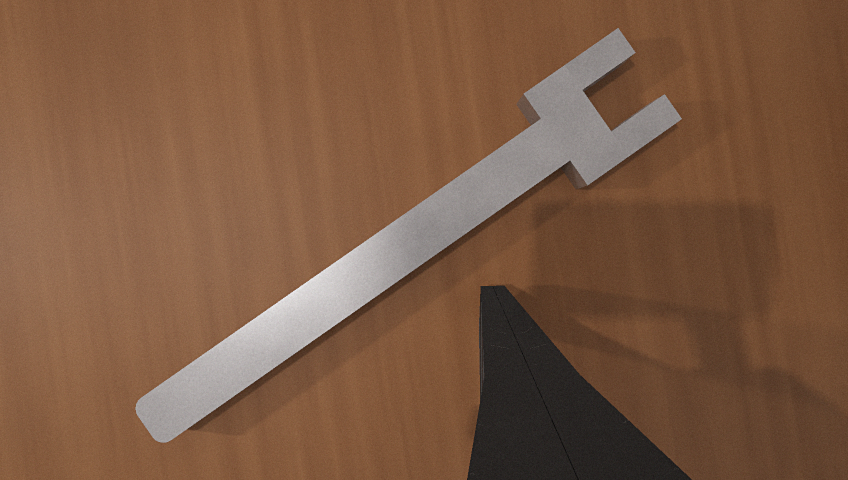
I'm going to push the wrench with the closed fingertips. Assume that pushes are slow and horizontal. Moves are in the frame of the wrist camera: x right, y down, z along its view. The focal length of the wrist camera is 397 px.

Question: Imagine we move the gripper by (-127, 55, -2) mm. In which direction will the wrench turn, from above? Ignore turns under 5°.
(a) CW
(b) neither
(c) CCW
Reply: b

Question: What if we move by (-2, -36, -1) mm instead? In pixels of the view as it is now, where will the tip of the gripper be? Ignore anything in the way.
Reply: (484, 204)

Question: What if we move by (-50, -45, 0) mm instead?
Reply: (351, 178)
